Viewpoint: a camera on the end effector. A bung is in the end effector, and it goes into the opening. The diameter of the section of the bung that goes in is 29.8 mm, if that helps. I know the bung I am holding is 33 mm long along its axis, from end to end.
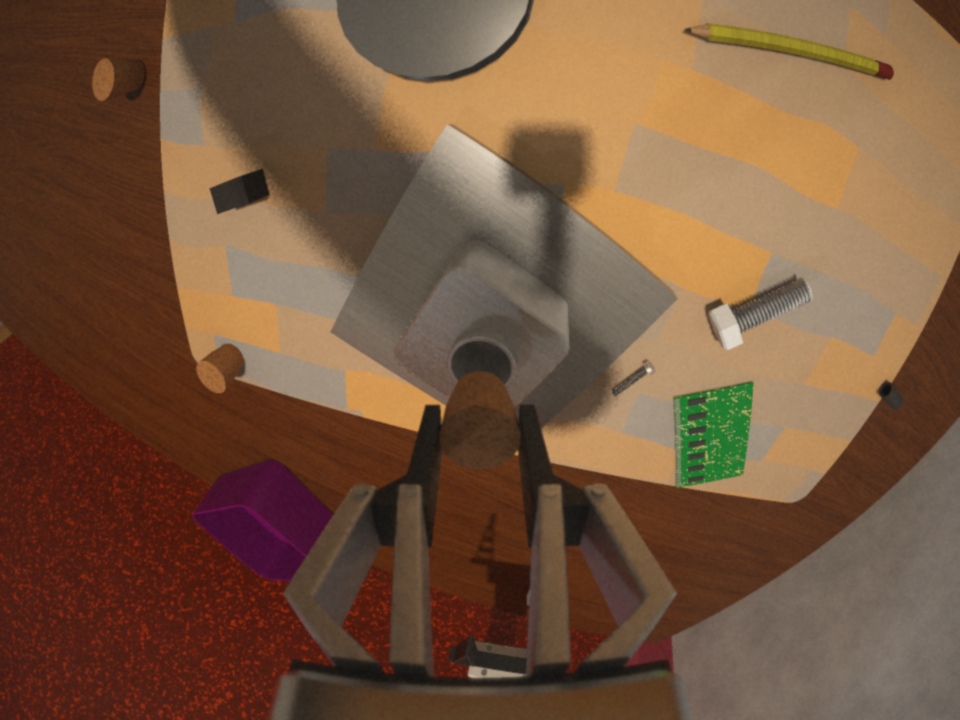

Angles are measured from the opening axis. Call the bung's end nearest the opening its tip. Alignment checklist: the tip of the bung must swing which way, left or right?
right
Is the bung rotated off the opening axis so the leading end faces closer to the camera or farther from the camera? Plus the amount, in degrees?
farther, 7 degrees
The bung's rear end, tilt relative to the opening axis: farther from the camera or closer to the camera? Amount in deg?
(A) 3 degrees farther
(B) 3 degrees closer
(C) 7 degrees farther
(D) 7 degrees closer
D
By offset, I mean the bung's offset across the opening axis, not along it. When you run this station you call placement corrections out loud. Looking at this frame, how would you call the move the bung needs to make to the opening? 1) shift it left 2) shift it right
1
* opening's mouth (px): [481, 367]
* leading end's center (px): [480, 394]
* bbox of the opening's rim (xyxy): [451, 340, 511, 391]
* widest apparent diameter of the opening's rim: 61 px
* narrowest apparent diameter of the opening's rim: 50 px
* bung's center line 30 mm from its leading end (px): [480, 435]
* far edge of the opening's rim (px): [474, 390]
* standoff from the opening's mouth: 19.6 mm
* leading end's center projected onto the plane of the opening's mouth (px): [486, 369]
